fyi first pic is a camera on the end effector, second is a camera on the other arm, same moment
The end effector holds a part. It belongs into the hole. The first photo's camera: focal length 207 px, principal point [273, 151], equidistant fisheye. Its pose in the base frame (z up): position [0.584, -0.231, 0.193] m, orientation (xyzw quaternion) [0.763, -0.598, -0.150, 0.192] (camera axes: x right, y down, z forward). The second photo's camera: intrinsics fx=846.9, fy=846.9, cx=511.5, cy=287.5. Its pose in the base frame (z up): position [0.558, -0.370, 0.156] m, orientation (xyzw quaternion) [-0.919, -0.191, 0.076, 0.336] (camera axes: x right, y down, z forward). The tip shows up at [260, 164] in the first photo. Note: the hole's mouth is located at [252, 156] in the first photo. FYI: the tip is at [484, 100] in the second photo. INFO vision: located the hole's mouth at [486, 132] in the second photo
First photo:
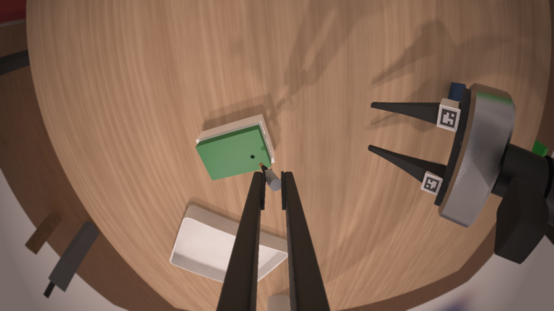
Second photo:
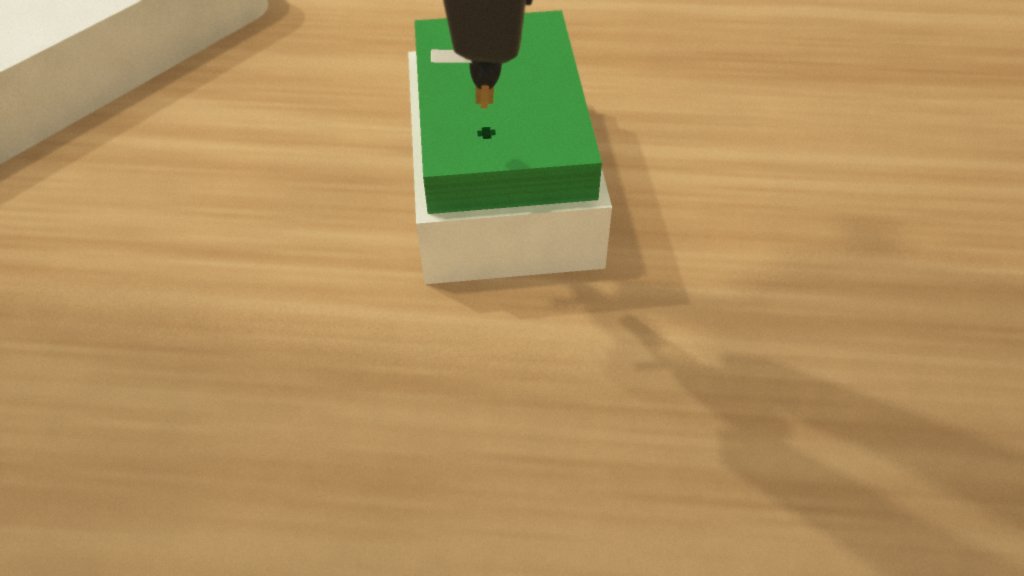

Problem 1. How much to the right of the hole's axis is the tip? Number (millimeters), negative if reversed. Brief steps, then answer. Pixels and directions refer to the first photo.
Tip at [260, 164], hole at [252, 156]
Gap along the axis ≈ 15.2 mm
Pushed straight in, it lands at [261, 155]
Its miss has a component of 8.7 px to the right
Scale that way ≈ 1.12 px/mm
Offset = 8.7 / 1.12 = 7.8 mm
=> 7.8
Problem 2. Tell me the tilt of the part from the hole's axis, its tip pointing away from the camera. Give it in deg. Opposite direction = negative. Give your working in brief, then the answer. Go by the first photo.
Tip at [260, 164]
30 mm back along its center line: [272, 180]
If it were straight, that would be at [258, 186]
The difference has a component of 5.9 px nearer to the camera
At about 1.13 px/mm, that's 5.9 / 1.13 = 5.2 mm
Its tail end leans asin(5.2 / 30) = 10° that way, so its tip points further from the camera
=> 10
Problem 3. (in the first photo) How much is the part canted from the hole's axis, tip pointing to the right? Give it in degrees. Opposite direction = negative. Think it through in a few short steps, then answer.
Tip at [260, 164]
30 mm back along its center line: [272, 180]
If it were straight, that would be at [258, 186]
The difference has a component of 13.4 px to the right
At about 1.42 px/mm, that's 13.4 / 1.42 = 9.4 mm
Its tail end leans asin(9.4 / 30) = 18° that way, so its tip points to the left
=> -18
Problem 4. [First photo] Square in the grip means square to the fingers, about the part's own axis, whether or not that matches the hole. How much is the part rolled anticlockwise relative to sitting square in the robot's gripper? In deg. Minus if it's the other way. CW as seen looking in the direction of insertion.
13
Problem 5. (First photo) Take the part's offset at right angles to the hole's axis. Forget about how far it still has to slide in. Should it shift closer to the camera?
No
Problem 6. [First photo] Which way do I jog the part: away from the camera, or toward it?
away
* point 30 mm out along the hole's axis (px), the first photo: [249, 176]
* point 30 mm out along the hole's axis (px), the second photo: [481, 14]
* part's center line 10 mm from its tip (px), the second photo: [485, 73]
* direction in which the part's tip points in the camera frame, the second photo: [-0.05, 0.33, 0.94]
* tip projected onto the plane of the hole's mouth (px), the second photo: [486, 157]
